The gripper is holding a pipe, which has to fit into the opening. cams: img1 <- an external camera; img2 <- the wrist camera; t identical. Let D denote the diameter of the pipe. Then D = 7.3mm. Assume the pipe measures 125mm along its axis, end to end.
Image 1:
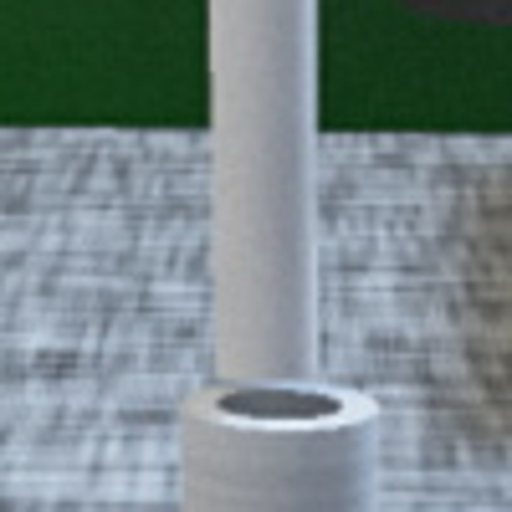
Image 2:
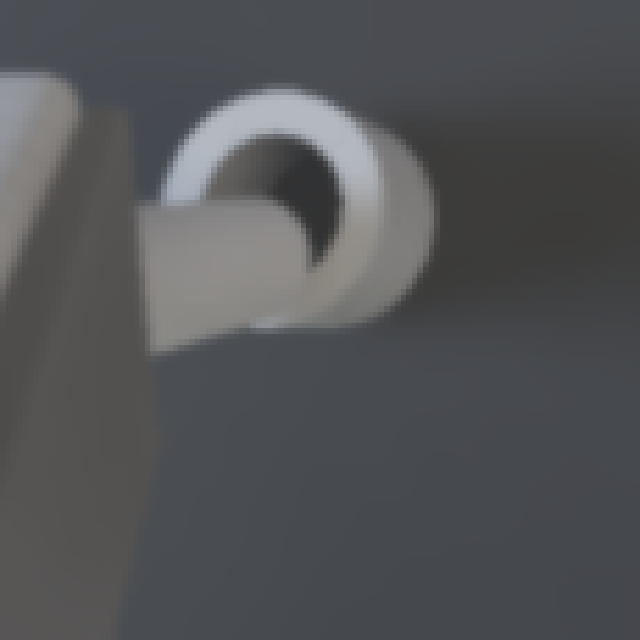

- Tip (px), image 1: [266, 371]
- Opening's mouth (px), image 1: [279, 404]
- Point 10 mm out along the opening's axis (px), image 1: [282, 267]
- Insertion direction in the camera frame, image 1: [0.00, 0.98, 0.19]
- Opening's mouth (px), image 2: [271, 207]
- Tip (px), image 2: [249, 260]
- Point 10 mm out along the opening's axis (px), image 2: [239, 200]
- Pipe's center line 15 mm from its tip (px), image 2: [193, 270]
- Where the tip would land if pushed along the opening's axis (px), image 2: [254, 261]
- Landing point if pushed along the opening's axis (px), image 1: [265, 394]
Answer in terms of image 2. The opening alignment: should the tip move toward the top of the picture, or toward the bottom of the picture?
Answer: Up
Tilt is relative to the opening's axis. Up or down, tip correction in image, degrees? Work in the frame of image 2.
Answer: Down 3°
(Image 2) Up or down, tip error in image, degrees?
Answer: Up 3°
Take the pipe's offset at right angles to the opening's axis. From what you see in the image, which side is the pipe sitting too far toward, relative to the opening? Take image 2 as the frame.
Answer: The left
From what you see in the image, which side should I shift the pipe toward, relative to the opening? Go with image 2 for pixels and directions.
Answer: The right
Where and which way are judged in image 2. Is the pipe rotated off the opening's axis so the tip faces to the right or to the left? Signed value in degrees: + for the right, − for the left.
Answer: 0
